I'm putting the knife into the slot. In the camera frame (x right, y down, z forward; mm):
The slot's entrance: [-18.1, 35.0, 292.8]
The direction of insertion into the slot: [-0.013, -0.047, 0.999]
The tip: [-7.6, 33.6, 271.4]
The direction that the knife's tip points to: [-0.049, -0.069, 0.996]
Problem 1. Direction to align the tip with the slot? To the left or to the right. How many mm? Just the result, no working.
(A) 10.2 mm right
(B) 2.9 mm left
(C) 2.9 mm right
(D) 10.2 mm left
D
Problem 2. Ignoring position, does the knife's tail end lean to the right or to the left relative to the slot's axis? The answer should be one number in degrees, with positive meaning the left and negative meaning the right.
-2.1
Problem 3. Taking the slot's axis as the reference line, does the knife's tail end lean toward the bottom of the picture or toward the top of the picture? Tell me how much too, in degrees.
1.3° down
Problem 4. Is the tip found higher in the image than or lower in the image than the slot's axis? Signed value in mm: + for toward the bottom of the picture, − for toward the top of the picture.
-2.4
